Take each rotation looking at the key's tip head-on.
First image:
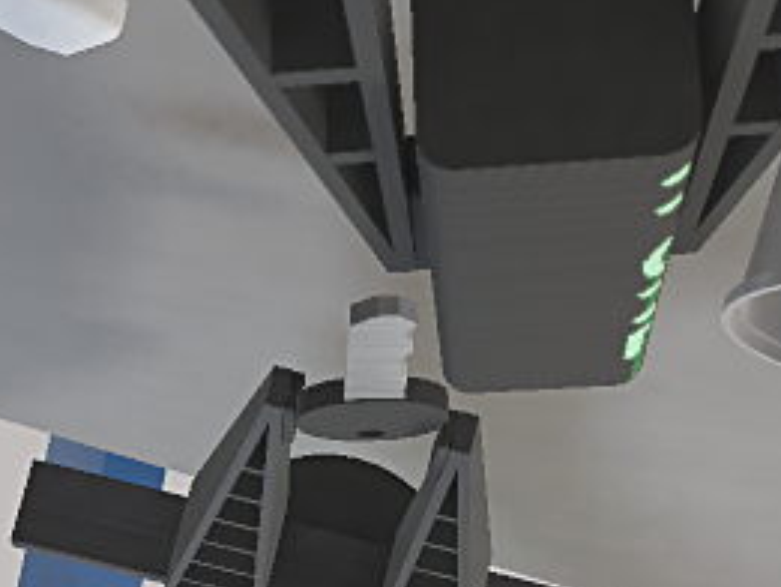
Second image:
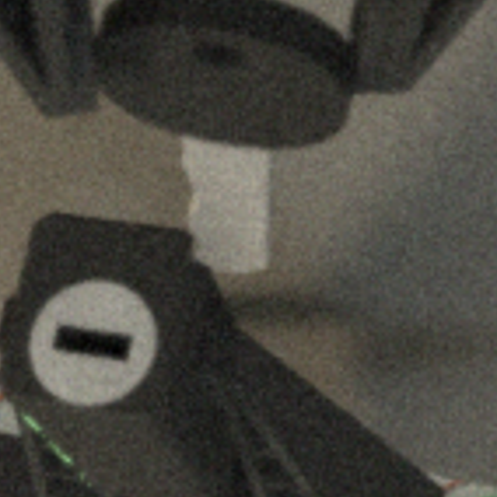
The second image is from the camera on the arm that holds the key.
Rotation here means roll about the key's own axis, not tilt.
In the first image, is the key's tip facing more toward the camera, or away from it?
toward
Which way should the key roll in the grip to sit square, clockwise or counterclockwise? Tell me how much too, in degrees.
15 deg clockwise
